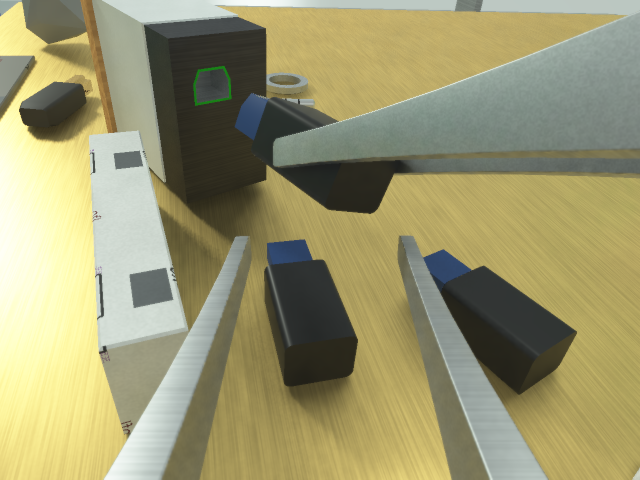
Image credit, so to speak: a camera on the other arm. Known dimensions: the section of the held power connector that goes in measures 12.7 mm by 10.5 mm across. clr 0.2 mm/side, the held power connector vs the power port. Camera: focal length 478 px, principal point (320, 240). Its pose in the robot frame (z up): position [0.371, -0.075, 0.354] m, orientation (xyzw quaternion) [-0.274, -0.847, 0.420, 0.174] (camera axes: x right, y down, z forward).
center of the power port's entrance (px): (212, 85)
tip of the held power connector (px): (257, 113)
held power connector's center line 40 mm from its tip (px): (345, 169)
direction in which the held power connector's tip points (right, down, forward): [-0.61, -0.50, 0.62]
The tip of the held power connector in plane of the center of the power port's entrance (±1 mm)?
no
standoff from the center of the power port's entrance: 41.9 mm
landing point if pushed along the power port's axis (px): (193, 73)
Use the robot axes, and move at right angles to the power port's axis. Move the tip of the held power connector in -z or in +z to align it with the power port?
-z
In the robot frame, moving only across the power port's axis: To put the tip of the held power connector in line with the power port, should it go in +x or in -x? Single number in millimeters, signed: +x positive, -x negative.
-6.8
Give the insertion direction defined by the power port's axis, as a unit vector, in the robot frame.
[0.00, -1.00, 0.00]
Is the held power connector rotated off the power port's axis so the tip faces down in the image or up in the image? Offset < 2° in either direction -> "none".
none
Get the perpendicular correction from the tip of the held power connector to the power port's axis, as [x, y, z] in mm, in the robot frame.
[-6.8, 0.0, -5.1]
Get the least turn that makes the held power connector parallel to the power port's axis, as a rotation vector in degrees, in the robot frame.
[0, 0, 0]
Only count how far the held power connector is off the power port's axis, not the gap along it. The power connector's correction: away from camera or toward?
Away from the camera.
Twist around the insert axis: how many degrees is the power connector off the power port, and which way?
23°, clockwise
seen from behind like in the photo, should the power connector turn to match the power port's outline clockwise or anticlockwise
anticlockwise
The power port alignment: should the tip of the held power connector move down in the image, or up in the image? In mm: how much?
0.0 mm
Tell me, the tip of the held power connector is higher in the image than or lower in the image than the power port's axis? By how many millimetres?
0.0 mm
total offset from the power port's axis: 8.5 mm
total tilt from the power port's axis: 0°
